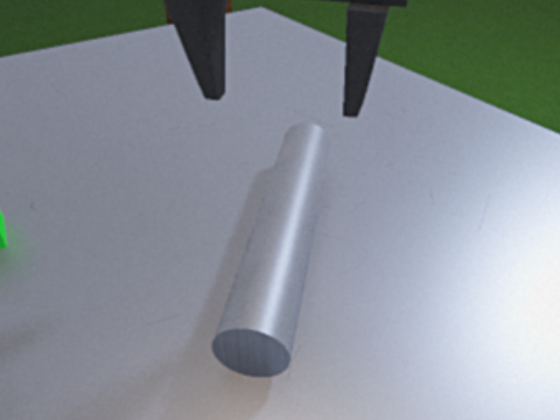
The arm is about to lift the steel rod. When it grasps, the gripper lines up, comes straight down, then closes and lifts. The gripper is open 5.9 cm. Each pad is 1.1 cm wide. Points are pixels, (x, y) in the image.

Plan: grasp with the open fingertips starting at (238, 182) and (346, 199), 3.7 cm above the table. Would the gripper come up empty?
Yes
